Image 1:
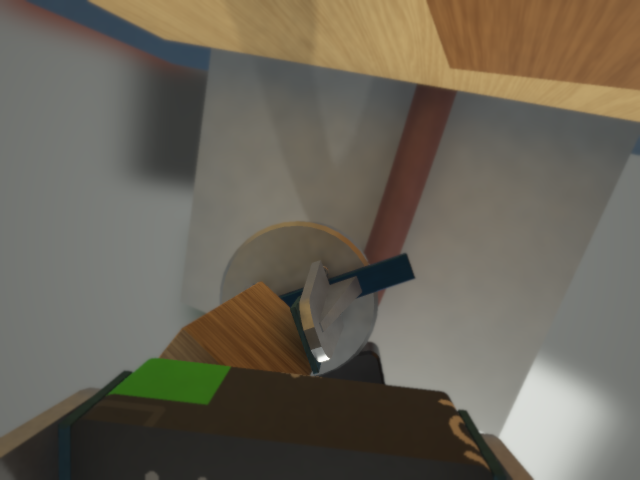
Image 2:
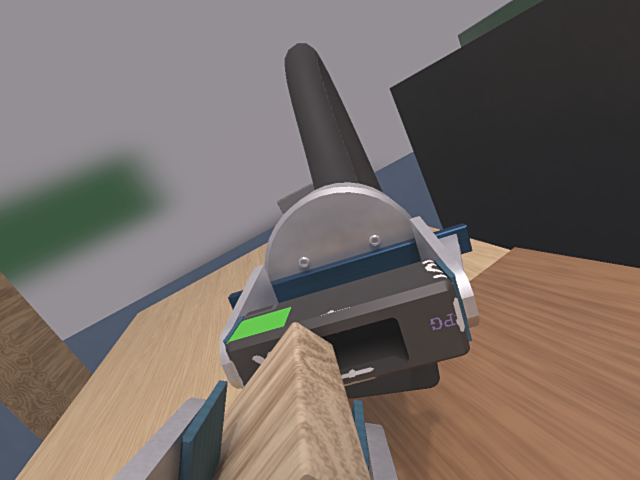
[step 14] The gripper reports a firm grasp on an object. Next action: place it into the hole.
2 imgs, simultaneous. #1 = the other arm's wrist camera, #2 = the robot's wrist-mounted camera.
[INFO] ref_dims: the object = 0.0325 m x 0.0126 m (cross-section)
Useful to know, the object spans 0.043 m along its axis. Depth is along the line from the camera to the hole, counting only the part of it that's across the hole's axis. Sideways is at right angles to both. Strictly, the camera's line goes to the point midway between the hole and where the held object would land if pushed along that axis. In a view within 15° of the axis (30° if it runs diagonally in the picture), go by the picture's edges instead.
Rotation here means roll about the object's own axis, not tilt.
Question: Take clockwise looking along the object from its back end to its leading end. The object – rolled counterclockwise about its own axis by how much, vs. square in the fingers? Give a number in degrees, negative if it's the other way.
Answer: -29
